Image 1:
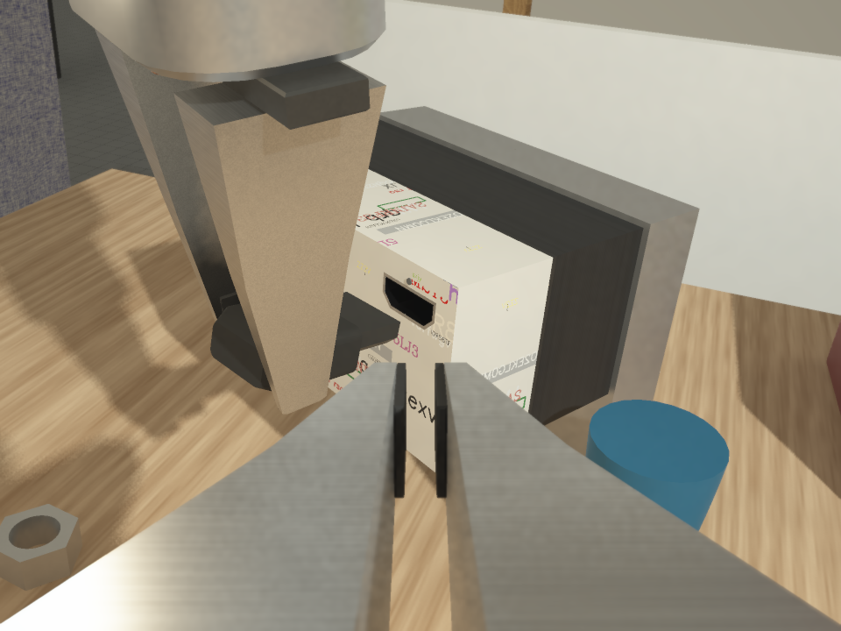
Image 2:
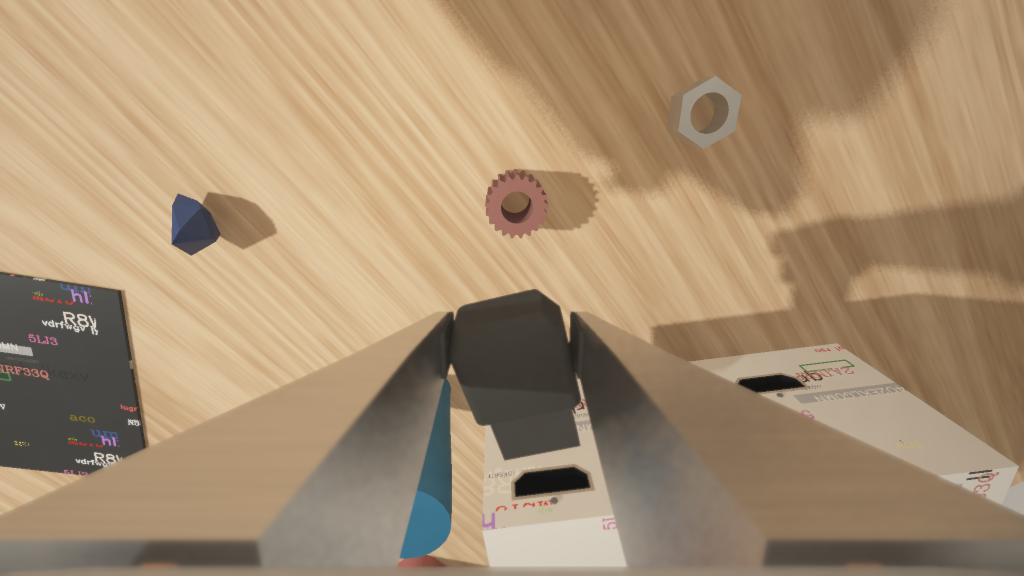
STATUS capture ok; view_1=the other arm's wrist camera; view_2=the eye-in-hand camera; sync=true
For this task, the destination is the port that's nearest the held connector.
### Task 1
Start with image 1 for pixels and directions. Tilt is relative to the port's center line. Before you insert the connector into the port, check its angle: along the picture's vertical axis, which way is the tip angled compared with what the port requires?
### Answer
Down
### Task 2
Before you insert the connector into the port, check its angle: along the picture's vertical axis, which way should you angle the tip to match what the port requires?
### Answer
Up
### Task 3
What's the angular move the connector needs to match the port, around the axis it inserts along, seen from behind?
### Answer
2 degrees counterclockwise
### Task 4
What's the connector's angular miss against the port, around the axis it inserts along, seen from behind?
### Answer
2 degrees clockwise
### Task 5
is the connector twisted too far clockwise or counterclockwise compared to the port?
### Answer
clockwise
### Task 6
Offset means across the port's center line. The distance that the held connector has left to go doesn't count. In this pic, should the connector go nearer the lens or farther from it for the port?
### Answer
Farther
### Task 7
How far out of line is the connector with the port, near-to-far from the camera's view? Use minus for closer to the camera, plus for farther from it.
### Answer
-1.1 mm
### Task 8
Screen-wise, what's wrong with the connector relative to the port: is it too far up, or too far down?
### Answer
It's too far down on the screen.
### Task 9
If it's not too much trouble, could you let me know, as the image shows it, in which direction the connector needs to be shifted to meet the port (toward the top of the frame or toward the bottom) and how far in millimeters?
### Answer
Toward the top of the frame, 1.1 mm
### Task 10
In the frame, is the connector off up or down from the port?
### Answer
down
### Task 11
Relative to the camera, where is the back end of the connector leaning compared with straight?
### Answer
Toward the camera
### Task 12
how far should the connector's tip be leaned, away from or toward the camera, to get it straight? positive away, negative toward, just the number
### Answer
-11°
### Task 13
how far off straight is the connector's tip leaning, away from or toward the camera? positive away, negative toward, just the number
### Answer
+11°
